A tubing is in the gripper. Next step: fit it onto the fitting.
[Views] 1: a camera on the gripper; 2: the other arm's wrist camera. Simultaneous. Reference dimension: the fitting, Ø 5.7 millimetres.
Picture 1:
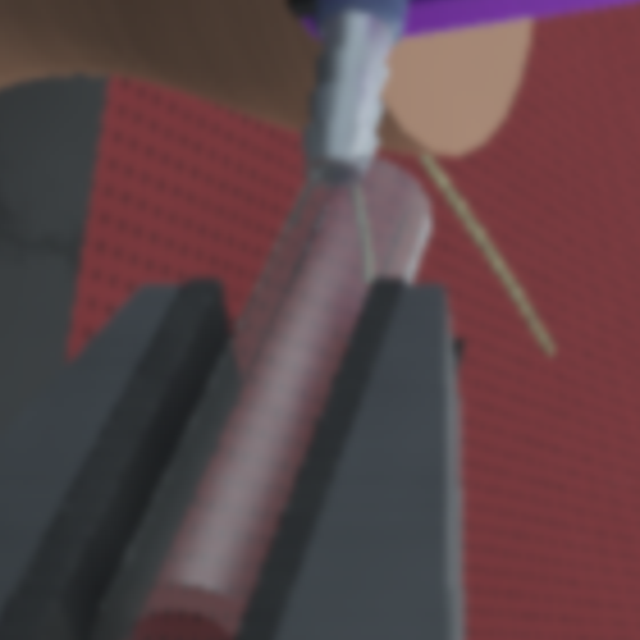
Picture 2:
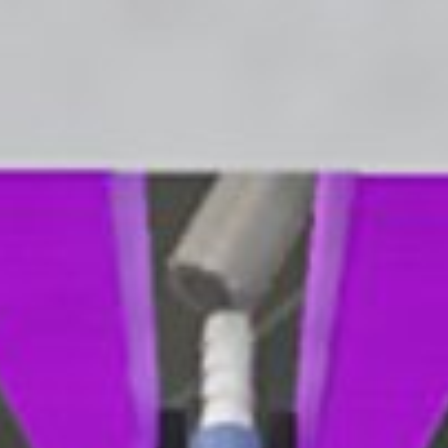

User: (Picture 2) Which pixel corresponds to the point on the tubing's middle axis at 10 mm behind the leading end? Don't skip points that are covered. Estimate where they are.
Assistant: (251, 218)

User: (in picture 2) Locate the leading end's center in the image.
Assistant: (207, 294)

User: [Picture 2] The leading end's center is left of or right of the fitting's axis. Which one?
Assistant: left

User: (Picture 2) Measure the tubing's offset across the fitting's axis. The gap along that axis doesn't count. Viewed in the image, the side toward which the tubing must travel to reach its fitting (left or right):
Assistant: Right

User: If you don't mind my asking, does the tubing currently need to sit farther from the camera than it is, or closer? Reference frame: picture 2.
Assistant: farther

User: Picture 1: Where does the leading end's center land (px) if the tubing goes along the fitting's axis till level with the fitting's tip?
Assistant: (370, 184)

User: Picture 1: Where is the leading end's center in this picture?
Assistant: (366, 209)

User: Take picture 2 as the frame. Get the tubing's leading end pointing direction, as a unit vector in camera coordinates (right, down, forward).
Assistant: [-0.46, 0.84, -0.28]

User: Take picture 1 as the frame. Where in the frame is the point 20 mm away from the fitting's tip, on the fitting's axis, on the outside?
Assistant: (292, 417)

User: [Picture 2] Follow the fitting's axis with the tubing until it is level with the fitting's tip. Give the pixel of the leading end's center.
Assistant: (206, 312)

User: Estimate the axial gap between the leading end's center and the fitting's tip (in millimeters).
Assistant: 2.2

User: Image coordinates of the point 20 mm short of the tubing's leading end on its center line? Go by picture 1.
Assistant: (298, 372)

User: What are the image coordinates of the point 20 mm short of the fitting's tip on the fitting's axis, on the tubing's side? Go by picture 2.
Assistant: (231, 167)

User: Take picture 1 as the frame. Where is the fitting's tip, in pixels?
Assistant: (333, 173)

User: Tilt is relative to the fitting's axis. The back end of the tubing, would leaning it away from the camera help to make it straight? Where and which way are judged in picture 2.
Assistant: Yes

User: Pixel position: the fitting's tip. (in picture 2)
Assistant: (228, 324)

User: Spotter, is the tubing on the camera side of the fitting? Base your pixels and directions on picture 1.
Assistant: No

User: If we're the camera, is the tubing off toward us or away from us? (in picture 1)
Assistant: away from us

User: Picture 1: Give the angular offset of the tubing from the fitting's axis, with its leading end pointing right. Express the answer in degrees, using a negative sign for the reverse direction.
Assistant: 8
